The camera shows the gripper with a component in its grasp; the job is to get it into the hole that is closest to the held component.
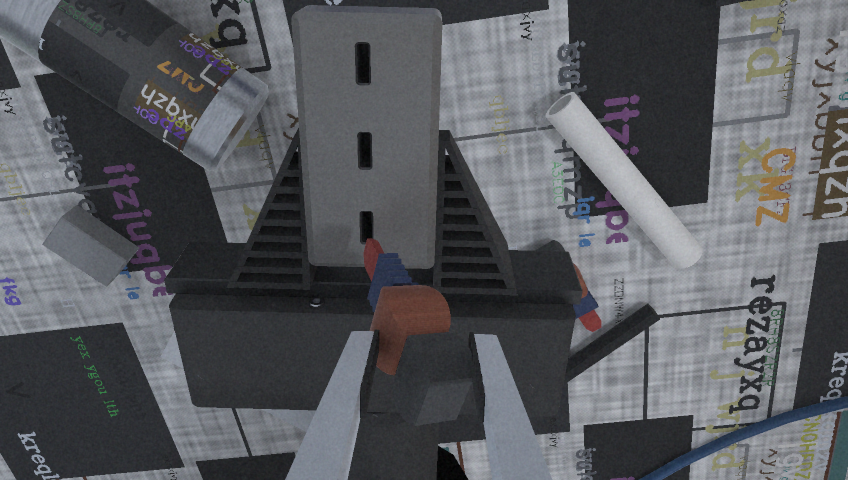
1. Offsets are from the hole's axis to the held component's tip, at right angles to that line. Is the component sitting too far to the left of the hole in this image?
No
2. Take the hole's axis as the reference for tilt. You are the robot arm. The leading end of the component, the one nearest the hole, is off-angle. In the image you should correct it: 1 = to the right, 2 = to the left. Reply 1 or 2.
1
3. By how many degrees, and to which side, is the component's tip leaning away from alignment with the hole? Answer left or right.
24.1 degrees, left
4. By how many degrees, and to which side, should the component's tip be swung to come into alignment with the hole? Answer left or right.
24.1 degrees, right
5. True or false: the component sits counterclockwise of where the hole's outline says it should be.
False.
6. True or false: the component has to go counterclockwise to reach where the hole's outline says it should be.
True.
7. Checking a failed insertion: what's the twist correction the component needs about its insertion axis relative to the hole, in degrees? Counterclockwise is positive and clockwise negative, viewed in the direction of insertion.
12.0°
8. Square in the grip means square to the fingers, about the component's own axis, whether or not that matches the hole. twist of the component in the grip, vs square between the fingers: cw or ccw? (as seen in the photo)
cw
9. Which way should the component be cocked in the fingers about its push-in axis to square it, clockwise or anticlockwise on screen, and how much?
anticlockwise, 14.4°
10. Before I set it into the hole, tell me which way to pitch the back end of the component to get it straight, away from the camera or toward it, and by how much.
Toward the camera by 6.7°
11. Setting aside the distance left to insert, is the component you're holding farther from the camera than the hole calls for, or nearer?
Farther
